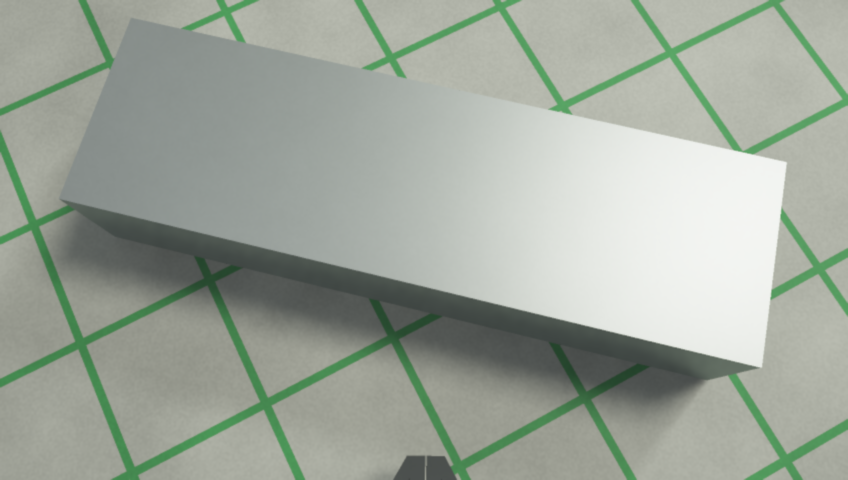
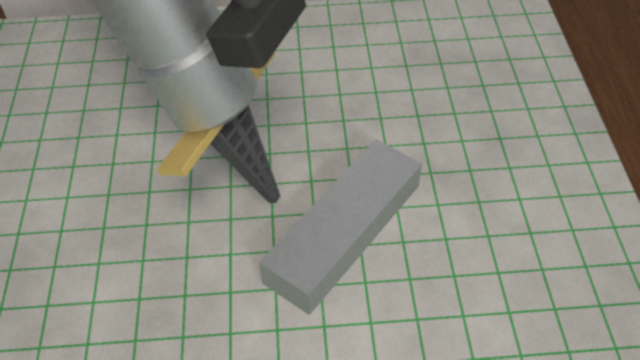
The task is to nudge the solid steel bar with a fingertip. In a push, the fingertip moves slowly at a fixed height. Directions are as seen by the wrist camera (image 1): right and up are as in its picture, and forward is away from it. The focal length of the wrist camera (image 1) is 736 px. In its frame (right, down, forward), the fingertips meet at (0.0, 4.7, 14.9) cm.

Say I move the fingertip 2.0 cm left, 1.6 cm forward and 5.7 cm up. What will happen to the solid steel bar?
It slides, and turns clockwise by about 20° (seen from above).

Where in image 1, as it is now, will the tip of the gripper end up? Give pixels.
(338, 196)

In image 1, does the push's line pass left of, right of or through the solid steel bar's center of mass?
Left of it
